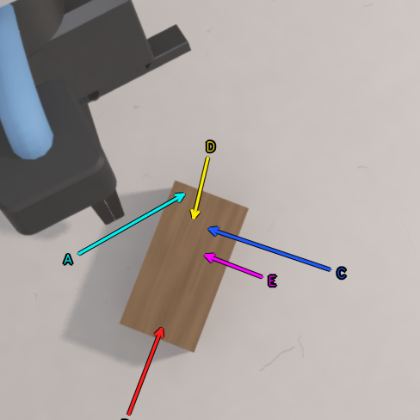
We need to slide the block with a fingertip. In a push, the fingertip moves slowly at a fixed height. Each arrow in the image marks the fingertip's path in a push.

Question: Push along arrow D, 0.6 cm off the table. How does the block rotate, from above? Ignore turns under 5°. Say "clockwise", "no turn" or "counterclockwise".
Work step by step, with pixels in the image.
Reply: The push goes from (207, 158) to (193, 217).
In the image, it goes mostly down.
The center of mass is at (184, 267).
The push's line passes through the center of mass.
Pushing down, through the center of mass, slides it with almost no turn.
Answer: no turn
